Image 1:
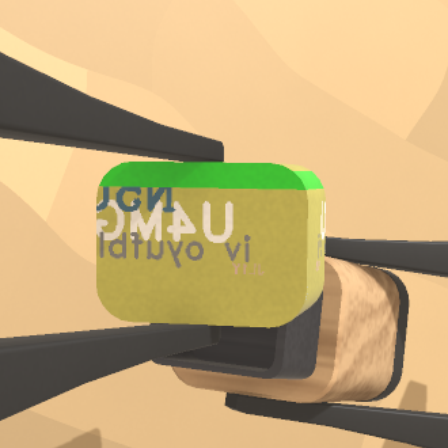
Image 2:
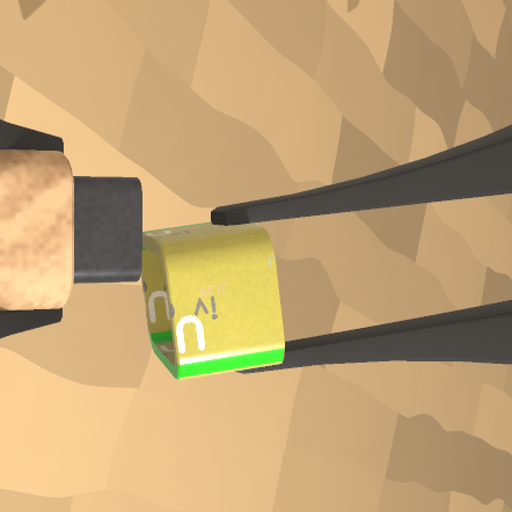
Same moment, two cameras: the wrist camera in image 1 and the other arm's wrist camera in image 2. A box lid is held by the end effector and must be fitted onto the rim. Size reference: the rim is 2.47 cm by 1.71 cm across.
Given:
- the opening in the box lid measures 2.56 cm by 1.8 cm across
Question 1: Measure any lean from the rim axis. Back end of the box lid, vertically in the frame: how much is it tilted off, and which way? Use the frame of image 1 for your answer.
7°, down

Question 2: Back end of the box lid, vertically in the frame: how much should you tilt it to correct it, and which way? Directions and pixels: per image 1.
7°, up

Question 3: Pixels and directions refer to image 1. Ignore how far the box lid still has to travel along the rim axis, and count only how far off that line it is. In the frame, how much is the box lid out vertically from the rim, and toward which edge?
12.8 mm, toward the top edge

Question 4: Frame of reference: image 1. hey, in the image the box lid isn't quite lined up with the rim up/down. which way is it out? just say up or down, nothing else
up

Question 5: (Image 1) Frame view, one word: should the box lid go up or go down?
down

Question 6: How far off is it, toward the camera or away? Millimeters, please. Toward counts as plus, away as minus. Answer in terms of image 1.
+3.0 mm

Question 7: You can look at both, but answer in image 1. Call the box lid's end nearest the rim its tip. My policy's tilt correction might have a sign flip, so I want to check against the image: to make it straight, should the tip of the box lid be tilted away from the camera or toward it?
The tip should be tilted toward the camera.

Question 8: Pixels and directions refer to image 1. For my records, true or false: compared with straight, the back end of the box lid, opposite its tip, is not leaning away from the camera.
True

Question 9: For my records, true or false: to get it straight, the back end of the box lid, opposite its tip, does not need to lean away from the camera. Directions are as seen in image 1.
False

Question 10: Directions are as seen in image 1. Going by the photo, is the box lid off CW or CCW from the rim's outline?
It's off 3° CCW.

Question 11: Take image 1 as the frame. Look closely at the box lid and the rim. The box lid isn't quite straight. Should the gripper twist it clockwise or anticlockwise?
clockwise

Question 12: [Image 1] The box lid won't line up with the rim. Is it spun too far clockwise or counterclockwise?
It's spun 3° too far counterclockwise.
